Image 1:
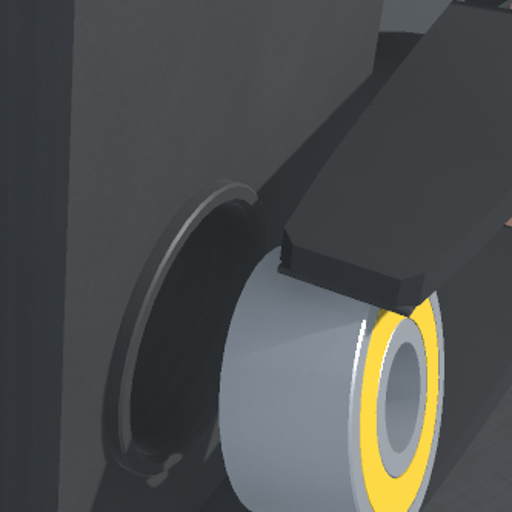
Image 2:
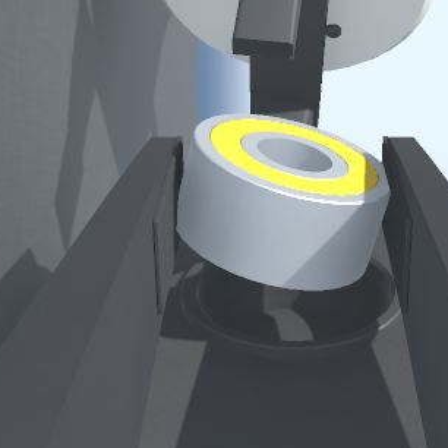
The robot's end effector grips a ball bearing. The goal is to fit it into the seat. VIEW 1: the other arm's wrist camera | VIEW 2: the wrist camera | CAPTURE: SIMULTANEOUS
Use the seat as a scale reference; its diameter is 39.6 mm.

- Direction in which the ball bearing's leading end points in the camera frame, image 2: [-0.25, 0.90, 0.35]
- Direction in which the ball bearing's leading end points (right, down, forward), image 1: [-0.80, -0.01, 0.59]
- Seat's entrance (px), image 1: (202, 330)

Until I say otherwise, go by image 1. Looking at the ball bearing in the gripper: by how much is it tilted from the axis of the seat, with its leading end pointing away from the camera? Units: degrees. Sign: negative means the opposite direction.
9

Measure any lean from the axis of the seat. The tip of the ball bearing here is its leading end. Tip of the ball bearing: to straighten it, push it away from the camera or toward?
Toward
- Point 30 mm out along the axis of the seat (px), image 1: (401, 408)
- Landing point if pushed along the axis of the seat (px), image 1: (208, 346)
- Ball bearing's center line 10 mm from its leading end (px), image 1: (348, 387)

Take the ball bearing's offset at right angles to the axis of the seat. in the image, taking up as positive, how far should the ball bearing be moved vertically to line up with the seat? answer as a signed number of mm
+1.9 mm

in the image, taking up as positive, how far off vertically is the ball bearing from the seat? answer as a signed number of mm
-1.9 mm
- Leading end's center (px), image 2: (271, 236)

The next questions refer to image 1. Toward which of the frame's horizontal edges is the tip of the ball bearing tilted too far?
Toward the bottom edge

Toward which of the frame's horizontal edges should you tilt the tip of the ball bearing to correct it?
Toward the top edge
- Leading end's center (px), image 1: (283, 376)
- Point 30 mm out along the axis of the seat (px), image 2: (294, 147)

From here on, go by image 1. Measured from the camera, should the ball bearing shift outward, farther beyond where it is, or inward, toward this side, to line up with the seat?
Inward
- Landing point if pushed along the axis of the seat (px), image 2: (271, 291)
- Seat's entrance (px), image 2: (293, 284)
